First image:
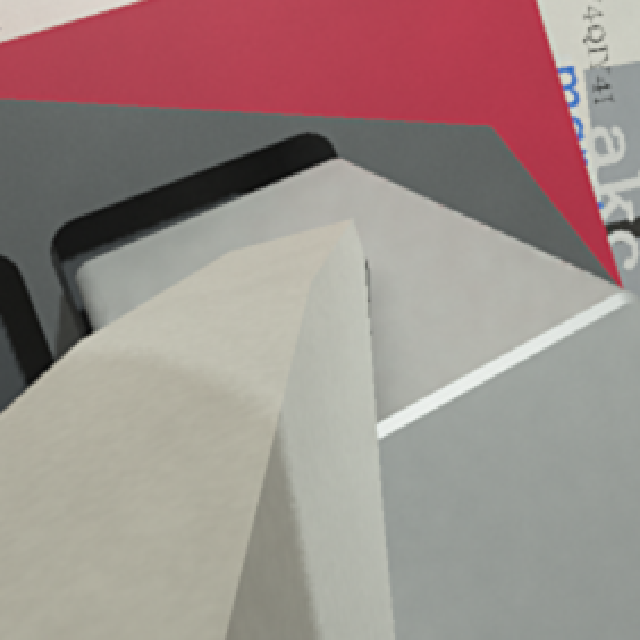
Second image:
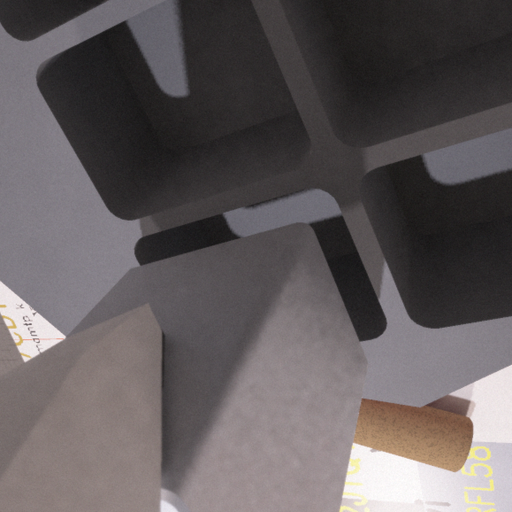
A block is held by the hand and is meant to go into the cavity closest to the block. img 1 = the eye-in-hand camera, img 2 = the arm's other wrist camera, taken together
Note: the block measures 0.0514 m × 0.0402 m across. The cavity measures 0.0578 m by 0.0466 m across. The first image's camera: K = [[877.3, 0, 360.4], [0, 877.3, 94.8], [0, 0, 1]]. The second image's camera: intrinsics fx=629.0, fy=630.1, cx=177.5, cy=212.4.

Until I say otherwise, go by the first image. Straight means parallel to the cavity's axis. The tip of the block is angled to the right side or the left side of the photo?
It is angled to the left side.
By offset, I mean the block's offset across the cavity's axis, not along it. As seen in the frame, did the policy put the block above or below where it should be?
Below
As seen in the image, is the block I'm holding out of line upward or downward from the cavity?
downward
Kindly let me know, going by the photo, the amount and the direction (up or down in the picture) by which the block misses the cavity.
Down, 1.2 mm
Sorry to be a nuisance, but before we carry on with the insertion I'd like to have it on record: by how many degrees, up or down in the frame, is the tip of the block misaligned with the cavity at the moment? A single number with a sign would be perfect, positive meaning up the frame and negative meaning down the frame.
+7°
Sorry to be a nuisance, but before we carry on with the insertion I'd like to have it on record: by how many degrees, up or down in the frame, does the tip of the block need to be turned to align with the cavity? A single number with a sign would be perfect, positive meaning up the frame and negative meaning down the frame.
-7°
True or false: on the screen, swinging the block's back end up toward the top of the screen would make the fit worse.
False
